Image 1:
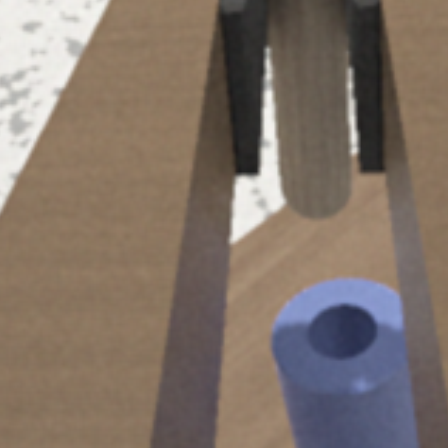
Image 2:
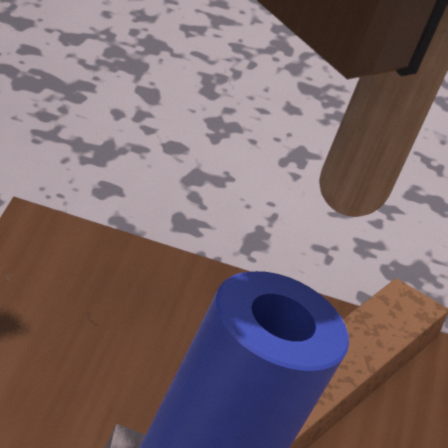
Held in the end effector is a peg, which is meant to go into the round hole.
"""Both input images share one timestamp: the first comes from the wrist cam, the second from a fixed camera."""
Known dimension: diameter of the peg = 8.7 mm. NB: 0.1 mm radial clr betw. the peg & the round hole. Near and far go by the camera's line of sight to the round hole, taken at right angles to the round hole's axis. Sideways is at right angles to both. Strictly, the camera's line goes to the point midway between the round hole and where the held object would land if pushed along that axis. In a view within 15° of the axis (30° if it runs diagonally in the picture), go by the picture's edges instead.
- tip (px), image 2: (344, 207)

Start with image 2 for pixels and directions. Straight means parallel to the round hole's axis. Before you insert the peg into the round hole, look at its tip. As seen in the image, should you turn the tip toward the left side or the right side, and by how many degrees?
The left side, 4 degrees

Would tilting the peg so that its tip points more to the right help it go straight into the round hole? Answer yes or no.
no
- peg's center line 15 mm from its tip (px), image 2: (386, 112)
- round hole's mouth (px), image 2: (283, 317)
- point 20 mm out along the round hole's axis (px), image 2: (346, 203)
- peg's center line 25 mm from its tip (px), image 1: (307, 29)
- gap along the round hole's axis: 19 mm
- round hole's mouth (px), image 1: (342, 330)

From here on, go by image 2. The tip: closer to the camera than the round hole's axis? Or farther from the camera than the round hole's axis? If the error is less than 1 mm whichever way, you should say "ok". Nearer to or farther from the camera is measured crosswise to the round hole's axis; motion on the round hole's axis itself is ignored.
ok

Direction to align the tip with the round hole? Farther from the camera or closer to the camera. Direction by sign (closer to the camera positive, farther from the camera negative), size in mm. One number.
0
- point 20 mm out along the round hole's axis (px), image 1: (317, 207)
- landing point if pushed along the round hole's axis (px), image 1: (342, 330)
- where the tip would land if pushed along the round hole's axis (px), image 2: (284, 317)
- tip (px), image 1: (317, 210)

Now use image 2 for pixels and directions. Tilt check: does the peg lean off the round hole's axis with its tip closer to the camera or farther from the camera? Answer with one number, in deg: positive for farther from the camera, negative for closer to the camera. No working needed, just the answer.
5

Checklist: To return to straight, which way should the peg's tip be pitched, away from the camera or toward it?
The tip should be pitched 5° toward the camera.
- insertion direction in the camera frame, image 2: [-0.23, 0.72, 0.66]

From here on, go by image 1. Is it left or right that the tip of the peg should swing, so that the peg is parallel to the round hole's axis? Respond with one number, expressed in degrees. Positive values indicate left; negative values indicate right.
-6

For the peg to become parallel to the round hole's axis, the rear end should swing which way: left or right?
left
